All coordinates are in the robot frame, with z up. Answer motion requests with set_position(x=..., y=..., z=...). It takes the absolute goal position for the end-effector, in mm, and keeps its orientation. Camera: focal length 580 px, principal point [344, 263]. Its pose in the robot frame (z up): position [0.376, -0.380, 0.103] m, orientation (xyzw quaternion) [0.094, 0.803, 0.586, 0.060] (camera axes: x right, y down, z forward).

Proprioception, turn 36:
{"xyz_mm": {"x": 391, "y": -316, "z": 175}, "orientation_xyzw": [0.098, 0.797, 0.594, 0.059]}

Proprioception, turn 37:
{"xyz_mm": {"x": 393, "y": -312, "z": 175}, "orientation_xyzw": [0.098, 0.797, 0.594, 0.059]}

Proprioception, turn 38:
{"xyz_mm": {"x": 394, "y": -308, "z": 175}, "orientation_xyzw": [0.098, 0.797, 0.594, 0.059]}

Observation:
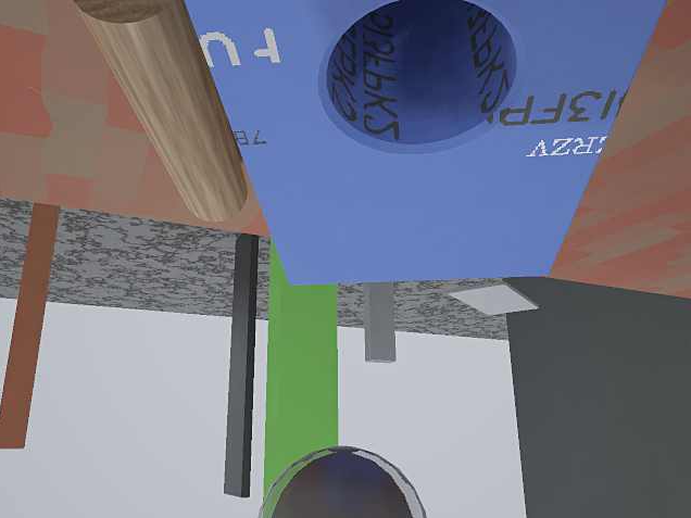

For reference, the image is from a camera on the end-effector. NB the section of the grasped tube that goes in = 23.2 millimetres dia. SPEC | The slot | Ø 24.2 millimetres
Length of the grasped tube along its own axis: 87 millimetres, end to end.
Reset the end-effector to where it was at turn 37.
set_position(x=393, y=-312, z=175)
